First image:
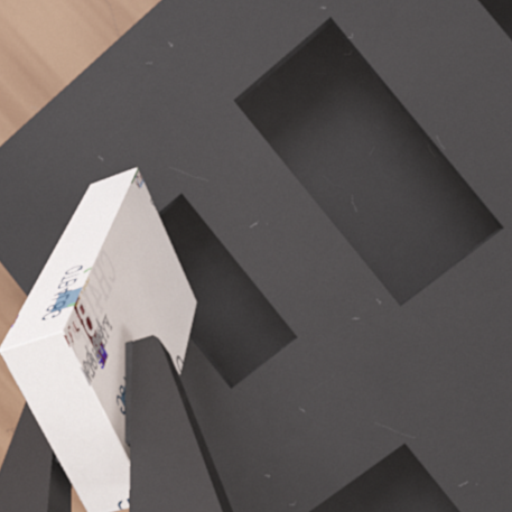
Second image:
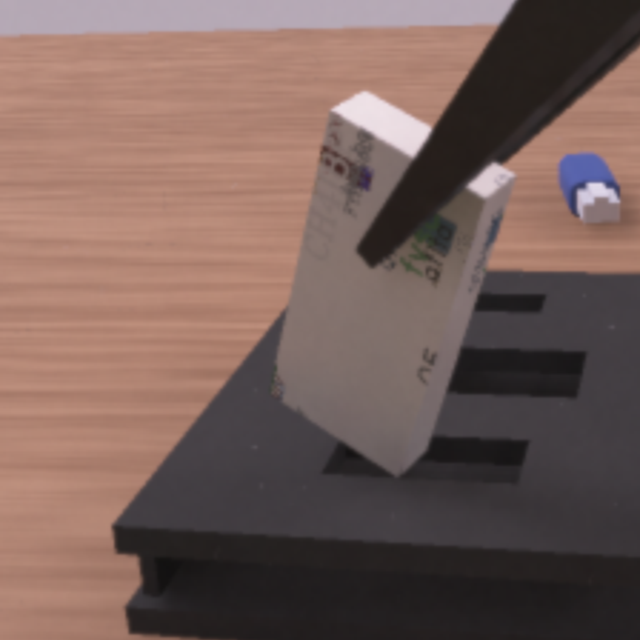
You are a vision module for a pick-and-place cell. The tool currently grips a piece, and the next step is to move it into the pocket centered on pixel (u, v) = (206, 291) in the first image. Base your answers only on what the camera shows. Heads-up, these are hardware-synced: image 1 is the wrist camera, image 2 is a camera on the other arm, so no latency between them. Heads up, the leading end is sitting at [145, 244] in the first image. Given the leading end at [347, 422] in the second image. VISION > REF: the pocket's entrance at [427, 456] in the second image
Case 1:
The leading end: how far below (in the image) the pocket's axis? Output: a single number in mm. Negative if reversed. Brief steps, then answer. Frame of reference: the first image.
Leading end at [145, 244], pocket at [206, 291]
Gap along the axis ≈ 7.6 mm
Pushed straight in, it lands at [152, 244]
Its miss has a component of 46.7 px toward the top of the picture
Scale that way ≈ 5.23 px/mm
Offset = 46.7 / 5.23 = 8.9 mm
Final answer: -8.9
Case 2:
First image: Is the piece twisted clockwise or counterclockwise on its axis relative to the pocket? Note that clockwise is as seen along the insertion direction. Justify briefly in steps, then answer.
Across its leading end, its midline runs from [122, 252] to [168, 236]
Matched to the pocket, that would run from [127, 258] to [163, 229]
So it's rolled about 20° clockwise
Final answer: clockwise
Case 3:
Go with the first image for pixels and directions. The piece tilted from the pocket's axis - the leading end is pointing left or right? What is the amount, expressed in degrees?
left, 1°
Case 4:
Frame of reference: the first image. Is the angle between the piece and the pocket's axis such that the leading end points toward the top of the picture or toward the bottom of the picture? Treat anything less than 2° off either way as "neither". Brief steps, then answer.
Leading end at [145, 244]
50 mm back along its center line: [92, 388]
If it were straight, that would be at [75, 244]
The difference has a component of 146.1 px toward the bottom of the picture
At about 7.24 px/mm, that's 146.1 / 7.24 = 20.2 mm
Its rear end leans asin(20.2 / 50) = 24° that way, so its leading end points toward the top of the picture
Final answer: up
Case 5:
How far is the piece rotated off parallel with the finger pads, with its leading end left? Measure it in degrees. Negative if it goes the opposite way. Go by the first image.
0
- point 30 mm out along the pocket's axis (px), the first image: [183, 300]
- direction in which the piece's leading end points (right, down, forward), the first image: [0.17, -0.50, 0.85]
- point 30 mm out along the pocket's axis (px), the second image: [418, 301]
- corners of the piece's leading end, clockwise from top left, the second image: [269, 394], [300, 369], [426, 450], [397, 478]
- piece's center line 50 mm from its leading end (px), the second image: [408, 196]
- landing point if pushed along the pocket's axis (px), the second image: [350, 459]
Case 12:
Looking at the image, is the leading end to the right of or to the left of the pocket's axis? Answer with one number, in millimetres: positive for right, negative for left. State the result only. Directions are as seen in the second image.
-13.8
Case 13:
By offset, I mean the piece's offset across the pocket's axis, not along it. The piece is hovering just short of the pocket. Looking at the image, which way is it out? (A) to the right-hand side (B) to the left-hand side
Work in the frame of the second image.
B
